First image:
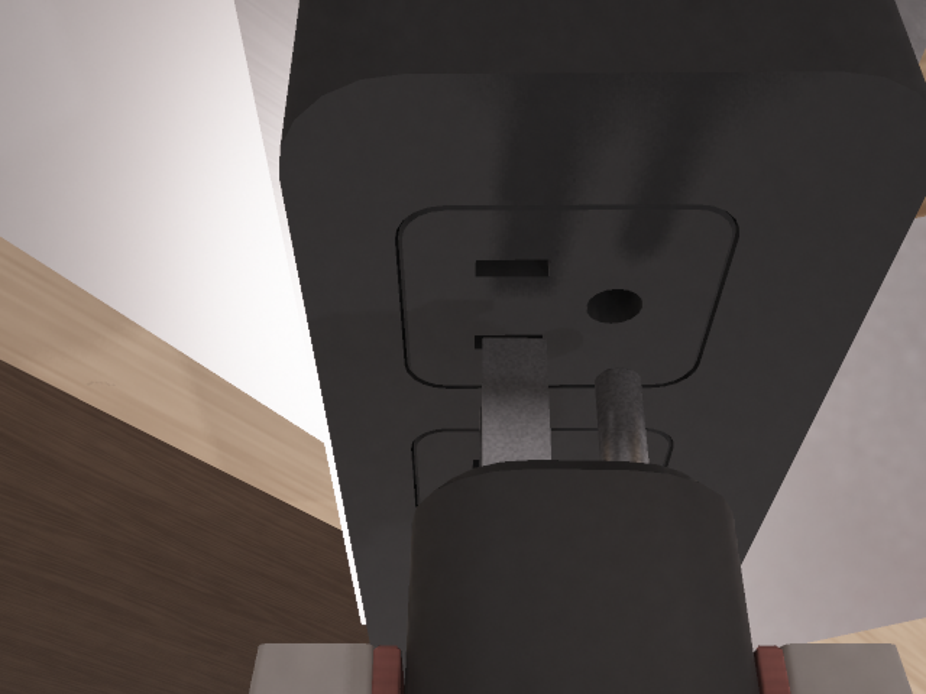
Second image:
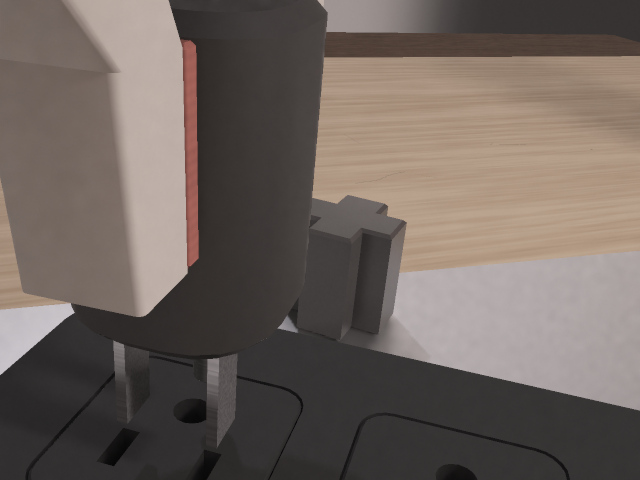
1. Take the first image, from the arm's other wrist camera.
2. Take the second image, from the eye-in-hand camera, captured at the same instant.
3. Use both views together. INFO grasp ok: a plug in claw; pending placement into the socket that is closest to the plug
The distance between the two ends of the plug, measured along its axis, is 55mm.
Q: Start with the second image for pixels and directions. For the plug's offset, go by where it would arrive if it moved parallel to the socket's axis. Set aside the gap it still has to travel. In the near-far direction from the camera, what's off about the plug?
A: It's too near the camera.
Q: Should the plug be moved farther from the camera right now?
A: Yes
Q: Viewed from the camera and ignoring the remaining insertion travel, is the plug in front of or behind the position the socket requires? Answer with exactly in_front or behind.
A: in_front
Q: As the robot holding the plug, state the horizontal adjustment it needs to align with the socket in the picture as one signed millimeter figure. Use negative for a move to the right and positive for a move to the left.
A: +2.3 mm
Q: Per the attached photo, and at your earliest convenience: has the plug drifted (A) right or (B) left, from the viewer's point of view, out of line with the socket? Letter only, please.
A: A
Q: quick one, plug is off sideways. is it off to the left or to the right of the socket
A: to the right
